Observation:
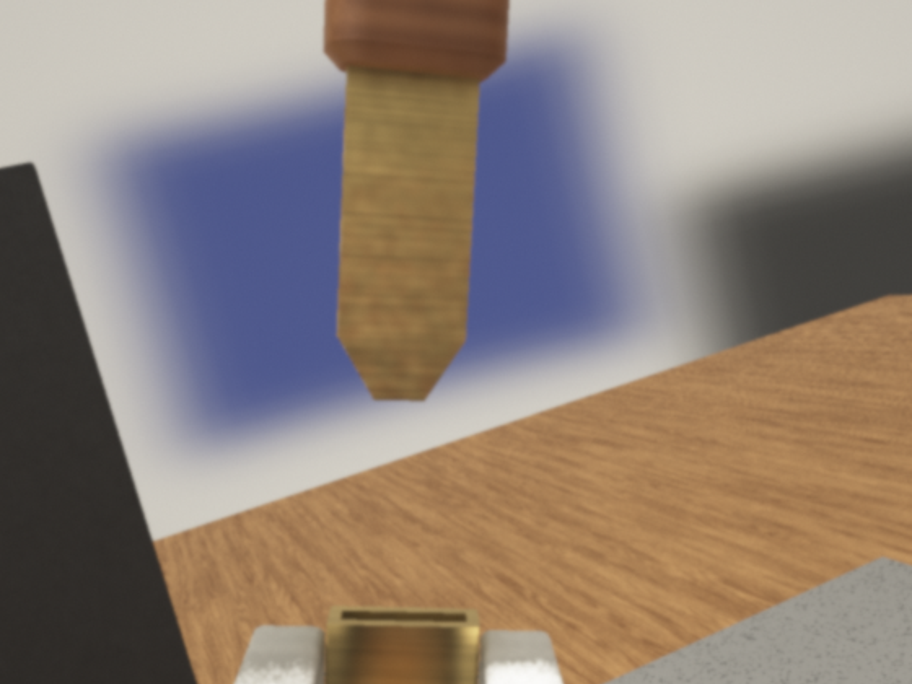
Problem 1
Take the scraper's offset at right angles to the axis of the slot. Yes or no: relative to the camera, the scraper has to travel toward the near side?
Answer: No

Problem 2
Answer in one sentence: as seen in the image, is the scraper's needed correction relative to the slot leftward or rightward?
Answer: Its needed correction is rightward.

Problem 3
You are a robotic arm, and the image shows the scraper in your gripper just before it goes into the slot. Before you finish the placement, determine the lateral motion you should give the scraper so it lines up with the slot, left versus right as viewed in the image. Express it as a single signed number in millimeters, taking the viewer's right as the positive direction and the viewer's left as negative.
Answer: +1.7 mm
